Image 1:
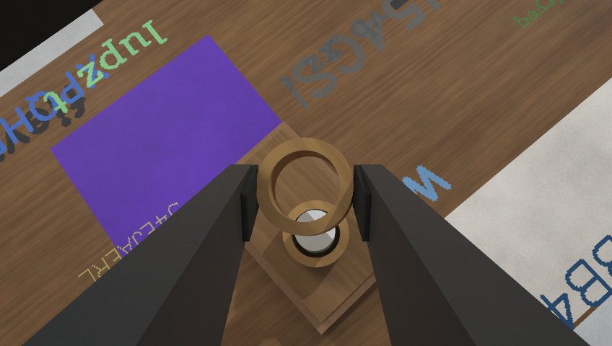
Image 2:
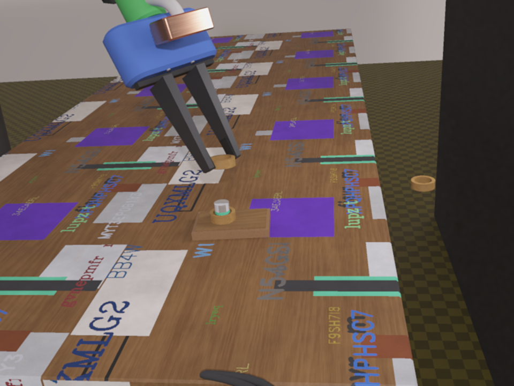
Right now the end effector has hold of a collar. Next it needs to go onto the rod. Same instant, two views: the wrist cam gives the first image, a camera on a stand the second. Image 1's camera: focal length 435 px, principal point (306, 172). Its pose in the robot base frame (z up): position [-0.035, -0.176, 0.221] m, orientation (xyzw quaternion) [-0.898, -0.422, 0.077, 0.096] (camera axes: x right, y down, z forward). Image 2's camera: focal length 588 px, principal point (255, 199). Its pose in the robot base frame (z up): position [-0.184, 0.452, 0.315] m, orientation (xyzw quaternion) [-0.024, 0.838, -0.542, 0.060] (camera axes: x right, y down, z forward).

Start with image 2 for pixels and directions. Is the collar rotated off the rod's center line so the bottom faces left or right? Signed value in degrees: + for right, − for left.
-0.6
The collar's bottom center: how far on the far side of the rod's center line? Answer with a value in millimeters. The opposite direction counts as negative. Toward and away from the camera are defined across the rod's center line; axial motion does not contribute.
-6.1
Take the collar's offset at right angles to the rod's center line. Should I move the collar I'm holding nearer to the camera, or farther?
I should move it farther.
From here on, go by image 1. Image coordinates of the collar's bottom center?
(308, 189)
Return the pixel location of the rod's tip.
(314, 230)
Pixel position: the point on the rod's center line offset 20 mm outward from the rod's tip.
(312, 224)
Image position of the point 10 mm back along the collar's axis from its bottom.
(303, 185)
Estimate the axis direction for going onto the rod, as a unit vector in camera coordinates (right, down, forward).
[0.06, 0.24, 0.97]
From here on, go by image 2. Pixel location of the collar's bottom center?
(222, 166)
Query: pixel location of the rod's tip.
(221, 202)
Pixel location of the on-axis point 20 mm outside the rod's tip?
(219, 186)
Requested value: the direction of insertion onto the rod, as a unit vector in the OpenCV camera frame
[0.07, 0.91, 0.41]
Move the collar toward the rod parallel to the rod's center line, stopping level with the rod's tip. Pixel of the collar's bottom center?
(226, 204)
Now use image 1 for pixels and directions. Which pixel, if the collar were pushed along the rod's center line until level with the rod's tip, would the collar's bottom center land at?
(313, 211)
